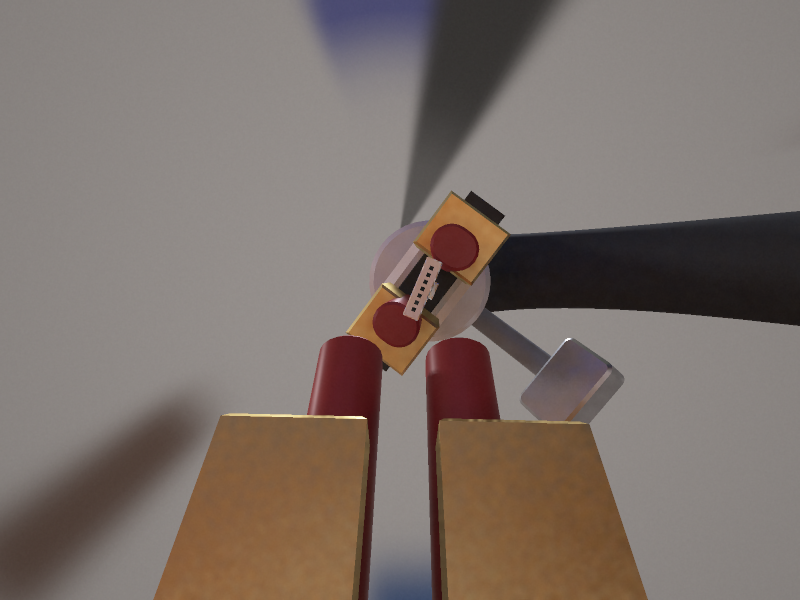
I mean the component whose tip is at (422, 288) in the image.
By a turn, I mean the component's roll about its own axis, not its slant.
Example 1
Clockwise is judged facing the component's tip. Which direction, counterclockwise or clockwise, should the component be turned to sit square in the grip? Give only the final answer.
Clockwise

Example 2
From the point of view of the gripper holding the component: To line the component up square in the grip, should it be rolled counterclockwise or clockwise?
Counterclockwise

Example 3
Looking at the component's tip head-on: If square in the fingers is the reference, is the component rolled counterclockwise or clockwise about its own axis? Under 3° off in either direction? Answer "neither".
Counterclockwise

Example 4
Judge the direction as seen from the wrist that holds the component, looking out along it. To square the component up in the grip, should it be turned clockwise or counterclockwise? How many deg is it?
14° counterclockwise

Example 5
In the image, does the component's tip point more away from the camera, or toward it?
Toward
